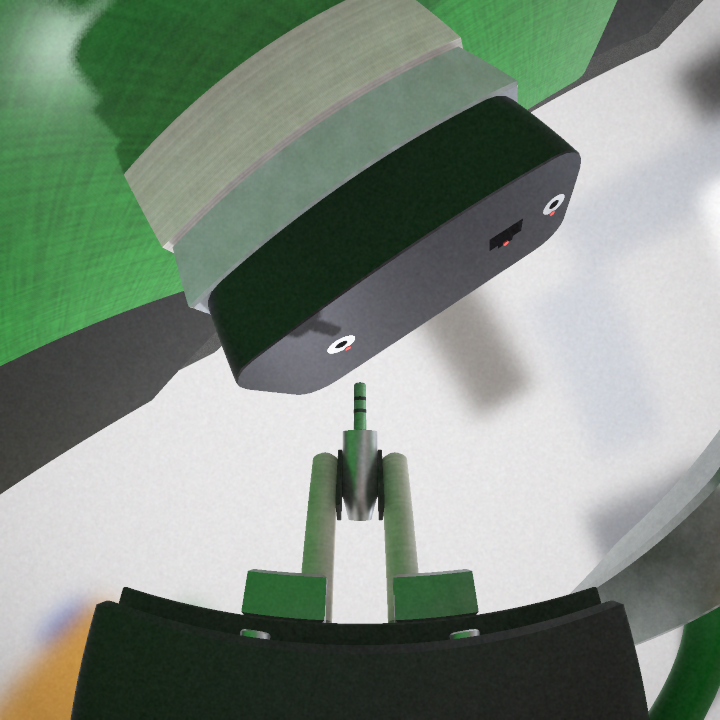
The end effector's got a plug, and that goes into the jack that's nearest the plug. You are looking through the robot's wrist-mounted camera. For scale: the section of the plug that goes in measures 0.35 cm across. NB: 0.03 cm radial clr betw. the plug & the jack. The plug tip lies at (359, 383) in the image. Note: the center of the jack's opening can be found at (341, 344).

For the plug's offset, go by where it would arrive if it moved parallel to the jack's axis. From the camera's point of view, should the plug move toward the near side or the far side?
Toward the near side.

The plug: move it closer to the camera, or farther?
Closer

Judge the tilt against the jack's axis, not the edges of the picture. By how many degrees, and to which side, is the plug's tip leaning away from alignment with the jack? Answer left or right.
28 degrees, right

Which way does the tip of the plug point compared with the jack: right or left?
Right

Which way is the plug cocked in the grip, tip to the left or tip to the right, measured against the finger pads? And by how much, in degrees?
0 deg

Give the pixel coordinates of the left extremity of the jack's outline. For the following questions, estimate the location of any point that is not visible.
(335, 347)

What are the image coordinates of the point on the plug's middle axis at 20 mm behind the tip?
(359, 453)

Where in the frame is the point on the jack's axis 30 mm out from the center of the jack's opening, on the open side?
(392, 436)

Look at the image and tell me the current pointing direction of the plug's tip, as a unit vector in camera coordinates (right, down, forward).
[0.00, -0.95, 0.32]

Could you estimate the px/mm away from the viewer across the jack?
1.2

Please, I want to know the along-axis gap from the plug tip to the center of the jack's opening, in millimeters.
12.1 mm

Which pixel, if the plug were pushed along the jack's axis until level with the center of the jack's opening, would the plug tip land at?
(340, 348)
